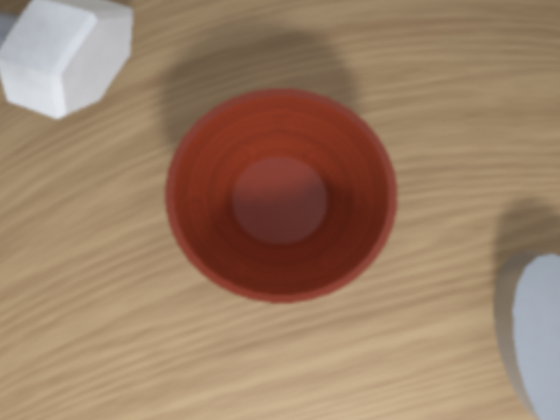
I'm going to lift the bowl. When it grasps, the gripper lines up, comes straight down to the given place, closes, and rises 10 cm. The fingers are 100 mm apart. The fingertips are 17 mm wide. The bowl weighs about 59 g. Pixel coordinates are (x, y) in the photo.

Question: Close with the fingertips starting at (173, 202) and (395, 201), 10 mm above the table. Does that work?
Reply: Yes
